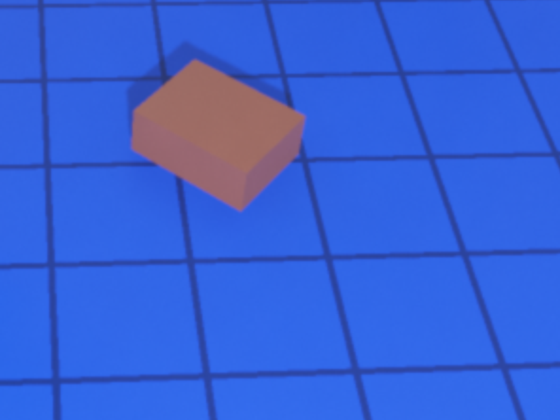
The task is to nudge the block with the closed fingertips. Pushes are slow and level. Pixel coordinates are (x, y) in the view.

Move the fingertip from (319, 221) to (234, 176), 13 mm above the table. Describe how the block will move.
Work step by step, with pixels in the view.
In the view, it goes mostly left.
The center of mass is at (217, 132). Projected to the push's height, it's at (217, 127).
The push's line passes below the center of mass.
Pushing left, below the center of mass, turns it clockwise.
Answer: It slides, and turns clockwise by about 15° (seen from above).
